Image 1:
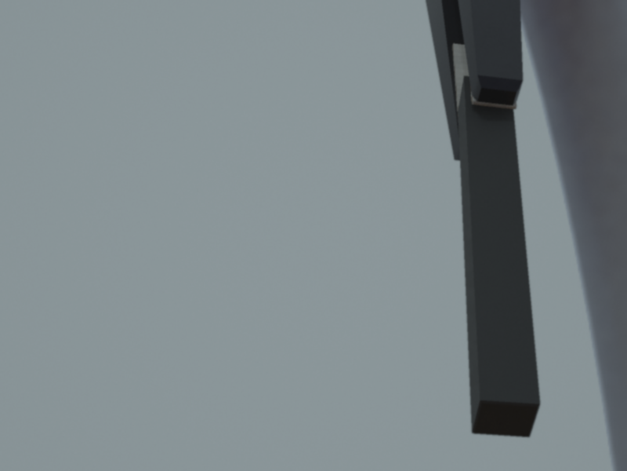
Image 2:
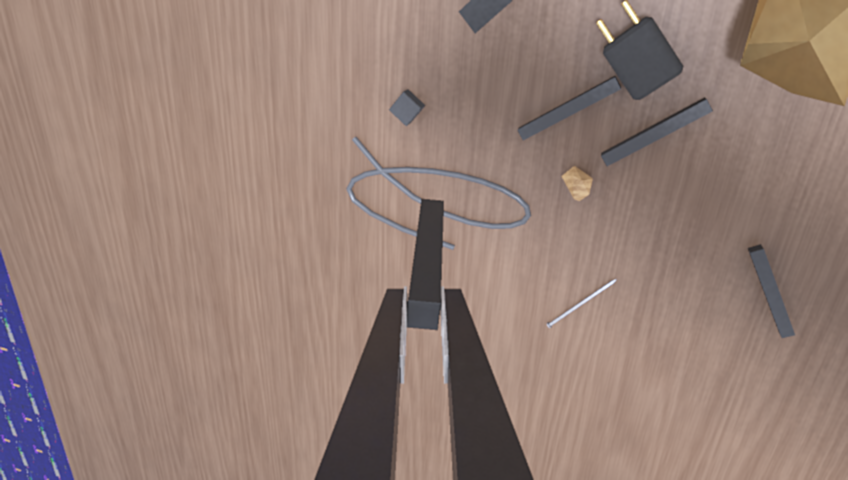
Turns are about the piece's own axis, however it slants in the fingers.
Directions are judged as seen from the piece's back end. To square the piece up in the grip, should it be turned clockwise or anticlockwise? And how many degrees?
anticlockwise, 4°

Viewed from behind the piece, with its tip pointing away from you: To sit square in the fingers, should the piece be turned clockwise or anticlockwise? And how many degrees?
anticlockwise, 4°

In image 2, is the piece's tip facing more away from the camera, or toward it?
away

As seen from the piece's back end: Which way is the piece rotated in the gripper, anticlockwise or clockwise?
clockwise
